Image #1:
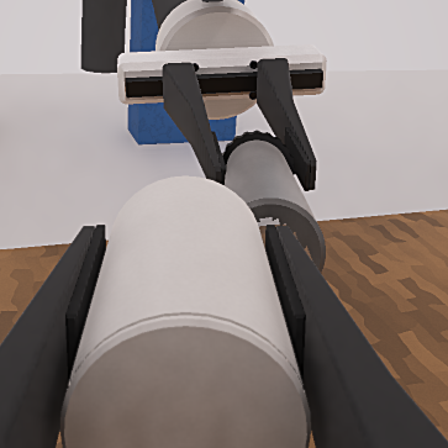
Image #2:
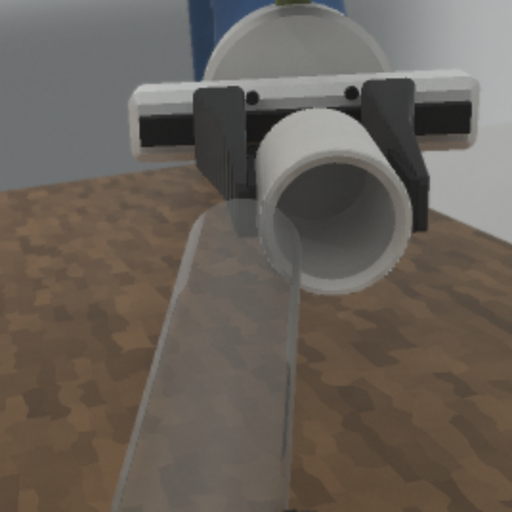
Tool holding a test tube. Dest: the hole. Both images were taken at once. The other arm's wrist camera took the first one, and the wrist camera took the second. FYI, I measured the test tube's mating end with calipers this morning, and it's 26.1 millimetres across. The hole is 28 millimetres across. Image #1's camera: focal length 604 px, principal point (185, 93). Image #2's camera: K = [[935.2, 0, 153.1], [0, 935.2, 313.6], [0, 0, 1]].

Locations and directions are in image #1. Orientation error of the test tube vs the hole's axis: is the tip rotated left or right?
left
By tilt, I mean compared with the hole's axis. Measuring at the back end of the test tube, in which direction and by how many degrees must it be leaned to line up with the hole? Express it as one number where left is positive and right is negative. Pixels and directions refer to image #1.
+3°
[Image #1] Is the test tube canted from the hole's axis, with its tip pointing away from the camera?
no
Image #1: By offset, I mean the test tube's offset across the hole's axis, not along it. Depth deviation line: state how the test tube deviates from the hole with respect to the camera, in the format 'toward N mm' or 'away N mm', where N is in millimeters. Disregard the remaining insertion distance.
away 7 mm
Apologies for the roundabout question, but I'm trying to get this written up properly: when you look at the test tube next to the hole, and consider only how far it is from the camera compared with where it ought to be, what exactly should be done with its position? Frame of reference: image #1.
Move it closer to the camera
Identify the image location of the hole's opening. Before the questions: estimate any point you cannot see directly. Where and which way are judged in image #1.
(185, 247)
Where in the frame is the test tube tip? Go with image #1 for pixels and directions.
(271, 252)
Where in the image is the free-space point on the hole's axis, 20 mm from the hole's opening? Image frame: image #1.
(185, 212)
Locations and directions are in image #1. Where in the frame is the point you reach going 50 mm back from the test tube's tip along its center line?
(262, 204)
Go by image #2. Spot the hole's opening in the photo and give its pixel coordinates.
(334, 224)
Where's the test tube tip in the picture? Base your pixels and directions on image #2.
(244, 249)
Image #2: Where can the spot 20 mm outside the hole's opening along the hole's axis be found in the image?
(343, 251)
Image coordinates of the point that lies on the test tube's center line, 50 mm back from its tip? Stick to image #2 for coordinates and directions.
(223, 372)
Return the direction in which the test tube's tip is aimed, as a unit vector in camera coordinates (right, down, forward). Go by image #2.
[0.16, -0.51, 0.85]
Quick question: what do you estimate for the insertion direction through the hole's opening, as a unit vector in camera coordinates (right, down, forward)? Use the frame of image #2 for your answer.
[0.08, -0.36, 0.93]
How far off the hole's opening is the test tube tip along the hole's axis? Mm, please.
5 mm
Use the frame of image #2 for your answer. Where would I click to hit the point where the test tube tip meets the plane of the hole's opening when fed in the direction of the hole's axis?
(244, 243)
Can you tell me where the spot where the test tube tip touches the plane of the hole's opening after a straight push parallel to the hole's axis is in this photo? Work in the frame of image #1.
(274, 261)
